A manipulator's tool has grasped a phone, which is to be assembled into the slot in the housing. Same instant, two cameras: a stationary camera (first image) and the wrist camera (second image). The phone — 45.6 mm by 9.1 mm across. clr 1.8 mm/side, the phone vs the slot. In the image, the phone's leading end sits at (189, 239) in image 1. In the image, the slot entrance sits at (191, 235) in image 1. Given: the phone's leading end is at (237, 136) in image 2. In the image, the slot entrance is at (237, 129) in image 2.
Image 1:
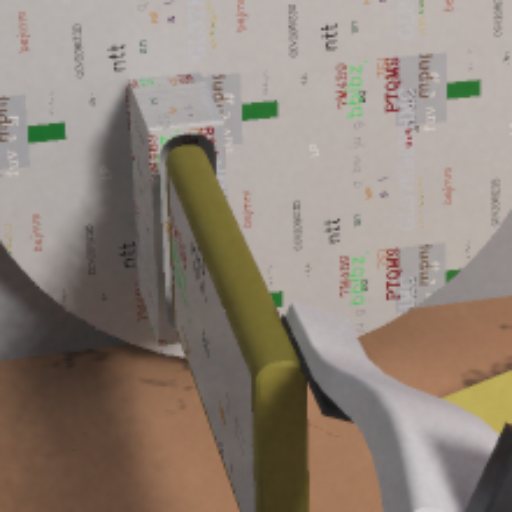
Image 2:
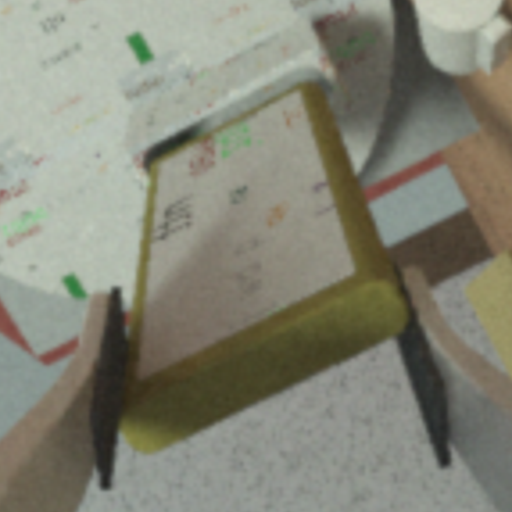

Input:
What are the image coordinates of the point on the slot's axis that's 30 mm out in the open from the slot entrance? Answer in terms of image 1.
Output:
(215, 295)

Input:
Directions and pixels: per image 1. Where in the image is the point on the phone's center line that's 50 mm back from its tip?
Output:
(231, 345)

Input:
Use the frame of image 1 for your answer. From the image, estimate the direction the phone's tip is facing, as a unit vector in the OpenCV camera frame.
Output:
[-0.23, -0.32, 0.92]

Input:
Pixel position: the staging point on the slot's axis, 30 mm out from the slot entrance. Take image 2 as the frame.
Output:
(241, 176)

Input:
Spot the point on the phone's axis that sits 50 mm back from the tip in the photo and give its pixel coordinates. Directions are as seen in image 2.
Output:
(246, 225)

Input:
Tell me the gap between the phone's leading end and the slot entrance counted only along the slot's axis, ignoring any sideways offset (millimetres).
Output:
2 mm

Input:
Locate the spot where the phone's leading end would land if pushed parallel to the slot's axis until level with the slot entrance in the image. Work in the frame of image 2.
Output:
(237, 133)

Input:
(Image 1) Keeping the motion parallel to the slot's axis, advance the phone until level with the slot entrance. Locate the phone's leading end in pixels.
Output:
(187, 234)

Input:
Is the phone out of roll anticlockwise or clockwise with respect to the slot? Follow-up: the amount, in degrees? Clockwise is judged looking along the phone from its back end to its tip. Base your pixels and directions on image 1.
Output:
0°

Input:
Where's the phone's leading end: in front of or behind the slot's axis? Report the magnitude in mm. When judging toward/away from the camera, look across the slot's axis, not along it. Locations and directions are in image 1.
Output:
In front, 1 mm

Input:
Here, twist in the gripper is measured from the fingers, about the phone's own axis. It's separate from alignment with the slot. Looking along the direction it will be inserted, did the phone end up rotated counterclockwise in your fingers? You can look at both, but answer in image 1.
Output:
Yes

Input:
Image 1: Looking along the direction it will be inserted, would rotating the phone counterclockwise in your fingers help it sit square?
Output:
No
